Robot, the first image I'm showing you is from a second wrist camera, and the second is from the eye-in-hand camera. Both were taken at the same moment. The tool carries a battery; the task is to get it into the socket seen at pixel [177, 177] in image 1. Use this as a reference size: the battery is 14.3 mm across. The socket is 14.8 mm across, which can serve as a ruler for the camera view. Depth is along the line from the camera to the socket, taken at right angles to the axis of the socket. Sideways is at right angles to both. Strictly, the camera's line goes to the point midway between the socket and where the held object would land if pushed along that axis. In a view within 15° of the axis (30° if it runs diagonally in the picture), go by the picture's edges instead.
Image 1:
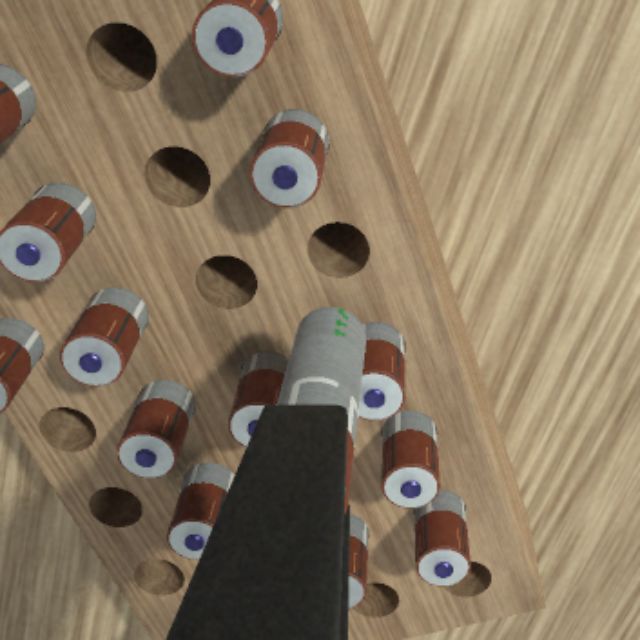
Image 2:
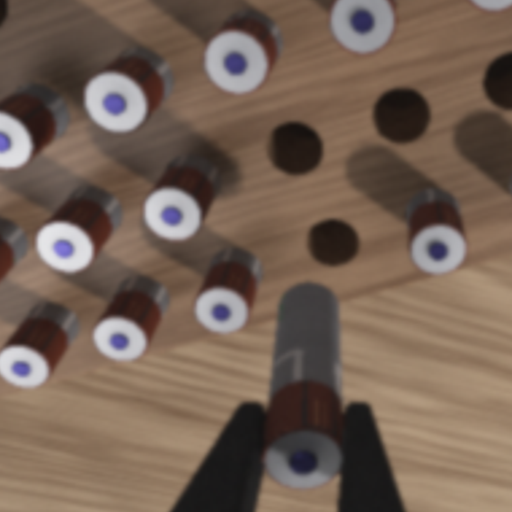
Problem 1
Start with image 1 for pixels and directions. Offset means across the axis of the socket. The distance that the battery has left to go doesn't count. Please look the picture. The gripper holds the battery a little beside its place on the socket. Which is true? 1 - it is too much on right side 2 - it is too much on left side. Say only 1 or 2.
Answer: 1
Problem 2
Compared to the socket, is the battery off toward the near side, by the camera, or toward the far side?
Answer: Toward the far side, 8 mm.
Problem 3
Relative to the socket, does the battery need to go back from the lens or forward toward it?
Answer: Forward toward the lens, 8 mm.
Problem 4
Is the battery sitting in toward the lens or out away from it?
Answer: out
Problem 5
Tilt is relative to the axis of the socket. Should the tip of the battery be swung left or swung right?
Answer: It should be swung left.
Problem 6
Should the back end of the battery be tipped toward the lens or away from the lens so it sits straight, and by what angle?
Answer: Away from the lens, 4°
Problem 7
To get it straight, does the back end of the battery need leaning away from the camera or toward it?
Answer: Away from the camera
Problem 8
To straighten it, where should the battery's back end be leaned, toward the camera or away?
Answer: It should be leaned away from the camera.
